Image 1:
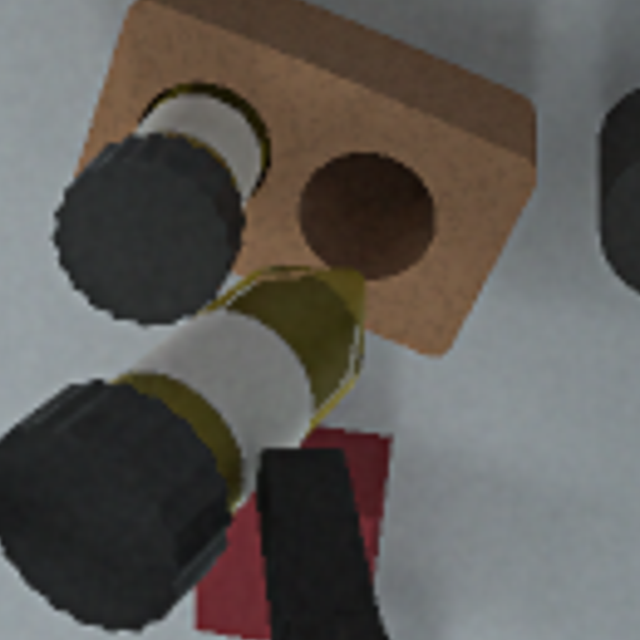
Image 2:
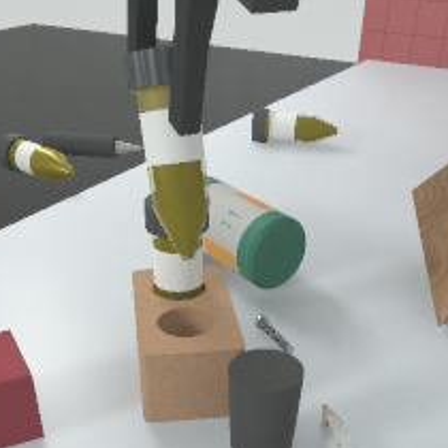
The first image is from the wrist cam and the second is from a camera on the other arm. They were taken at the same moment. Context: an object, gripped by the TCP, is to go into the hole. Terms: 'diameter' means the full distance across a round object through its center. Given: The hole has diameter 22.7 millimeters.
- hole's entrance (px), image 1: (366, 217)
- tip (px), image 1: (351, 284)
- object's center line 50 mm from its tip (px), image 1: (162, 455)
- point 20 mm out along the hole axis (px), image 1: (351, 272)
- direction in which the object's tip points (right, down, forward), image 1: [0.55, -0.42, 0.73]
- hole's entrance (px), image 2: (185, 321)
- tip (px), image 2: (188, 258)
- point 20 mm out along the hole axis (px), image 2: (184, 274)
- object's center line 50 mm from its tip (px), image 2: (169, 108)
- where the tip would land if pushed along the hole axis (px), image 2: (189, 321)
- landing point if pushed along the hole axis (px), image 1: (371, 210)
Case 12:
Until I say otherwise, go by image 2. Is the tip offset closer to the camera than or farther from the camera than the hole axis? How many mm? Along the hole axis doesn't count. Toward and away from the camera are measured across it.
closer, 0.1 mm
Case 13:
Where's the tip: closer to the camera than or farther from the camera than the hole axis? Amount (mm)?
closer, 0.1 mm
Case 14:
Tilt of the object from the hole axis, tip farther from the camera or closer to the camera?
closer
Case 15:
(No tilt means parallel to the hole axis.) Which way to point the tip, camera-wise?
Away from the camera.
